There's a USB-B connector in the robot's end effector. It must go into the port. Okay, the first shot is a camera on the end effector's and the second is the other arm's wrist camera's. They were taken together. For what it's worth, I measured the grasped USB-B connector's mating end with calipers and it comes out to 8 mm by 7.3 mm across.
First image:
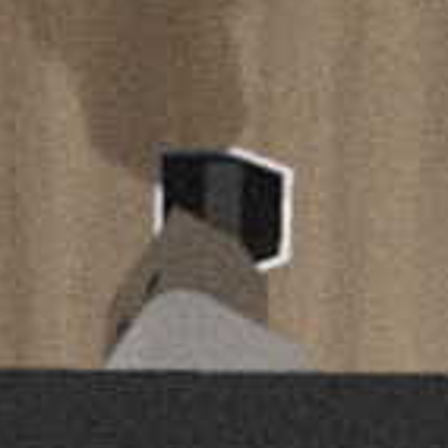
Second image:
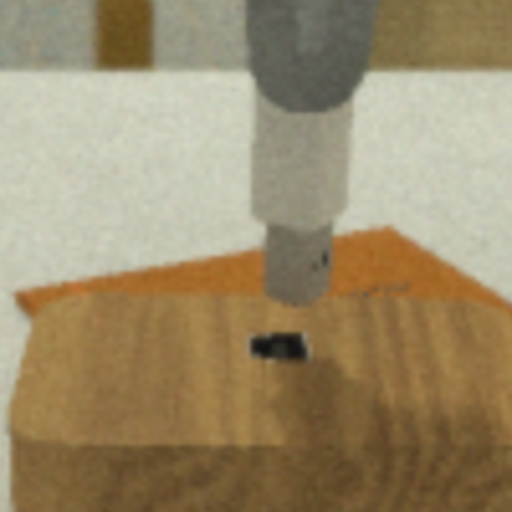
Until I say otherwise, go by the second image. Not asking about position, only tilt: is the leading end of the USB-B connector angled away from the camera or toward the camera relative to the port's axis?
toward
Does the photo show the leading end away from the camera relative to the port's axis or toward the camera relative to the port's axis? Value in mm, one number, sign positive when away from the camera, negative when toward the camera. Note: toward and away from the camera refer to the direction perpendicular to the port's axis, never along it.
0.3
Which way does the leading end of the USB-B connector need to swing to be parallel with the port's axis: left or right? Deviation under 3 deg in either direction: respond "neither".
neither
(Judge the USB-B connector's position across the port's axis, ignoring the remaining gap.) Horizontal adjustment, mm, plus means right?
-1.9 mm
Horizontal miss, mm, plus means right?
1.9 mm
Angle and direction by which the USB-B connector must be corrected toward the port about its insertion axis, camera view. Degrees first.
31° counterclockwise
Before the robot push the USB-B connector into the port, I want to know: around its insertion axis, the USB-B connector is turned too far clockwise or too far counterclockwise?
Too far clockwise
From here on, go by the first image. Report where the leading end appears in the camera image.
[192, 282]
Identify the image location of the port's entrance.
[222, 214]
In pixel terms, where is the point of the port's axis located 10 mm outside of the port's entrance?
[223, 294]
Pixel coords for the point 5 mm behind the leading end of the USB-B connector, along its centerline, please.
[190, 327]
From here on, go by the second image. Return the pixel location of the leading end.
[294, 294]
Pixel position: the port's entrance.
[279, 346]
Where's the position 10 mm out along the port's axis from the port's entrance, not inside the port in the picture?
[281, 283]
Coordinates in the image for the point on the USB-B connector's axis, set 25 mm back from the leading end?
[303, 125]
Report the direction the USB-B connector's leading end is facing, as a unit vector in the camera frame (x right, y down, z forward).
[-0.08, 0.93, 0.36]
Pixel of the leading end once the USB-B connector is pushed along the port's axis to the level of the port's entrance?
[292, 346]
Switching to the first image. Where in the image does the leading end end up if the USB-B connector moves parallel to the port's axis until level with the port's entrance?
[192, 216]
